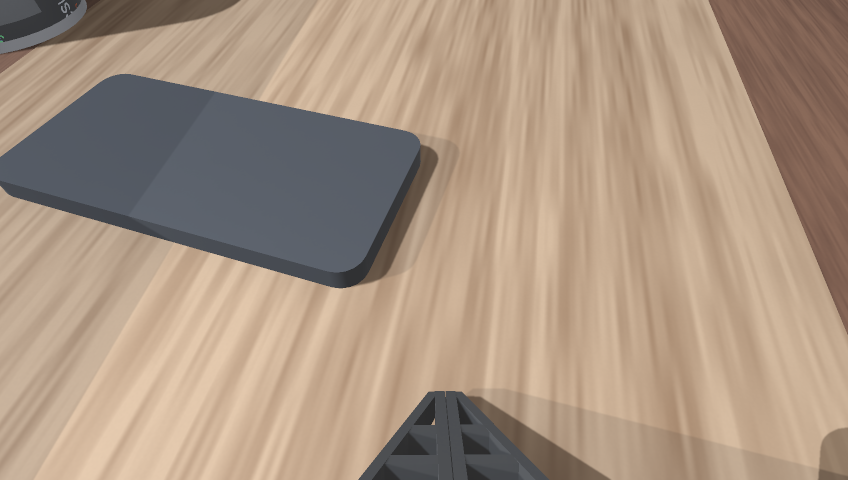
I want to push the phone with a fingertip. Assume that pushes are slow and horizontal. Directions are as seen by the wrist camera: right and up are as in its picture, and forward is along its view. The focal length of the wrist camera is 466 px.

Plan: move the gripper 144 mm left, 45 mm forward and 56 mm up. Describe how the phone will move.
It slides along with almost no turn.
